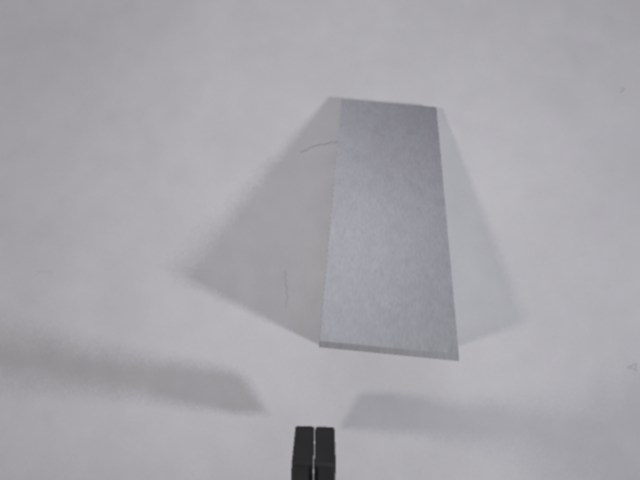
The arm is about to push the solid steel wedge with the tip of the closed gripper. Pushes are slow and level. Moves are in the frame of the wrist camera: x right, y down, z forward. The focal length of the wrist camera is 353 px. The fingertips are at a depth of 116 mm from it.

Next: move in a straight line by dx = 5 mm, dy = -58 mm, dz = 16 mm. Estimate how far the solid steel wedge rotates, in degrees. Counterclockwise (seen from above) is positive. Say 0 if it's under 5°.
-17

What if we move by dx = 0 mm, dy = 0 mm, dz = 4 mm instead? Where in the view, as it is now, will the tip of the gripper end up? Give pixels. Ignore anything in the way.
(314, 433)

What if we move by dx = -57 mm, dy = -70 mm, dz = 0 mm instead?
(140, 224)
